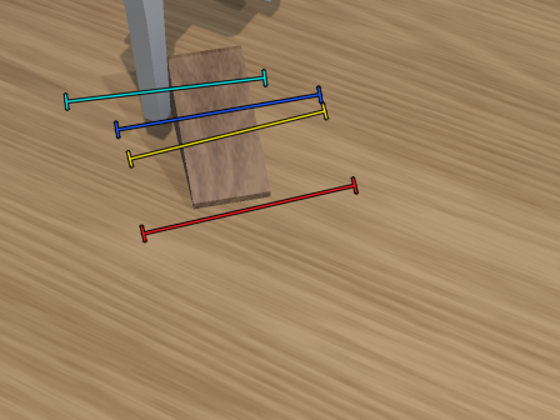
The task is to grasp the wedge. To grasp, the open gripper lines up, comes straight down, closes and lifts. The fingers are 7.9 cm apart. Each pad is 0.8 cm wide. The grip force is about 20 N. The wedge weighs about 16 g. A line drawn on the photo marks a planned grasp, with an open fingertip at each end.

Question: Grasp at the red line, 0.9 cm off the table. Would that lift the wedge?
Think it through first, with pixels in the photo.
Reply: Open fingertips: (143, 233) and (354, 185)
Way in: clear.
Between the pads: nothing. They close 1.9 cm to the side of it.
Answer: No
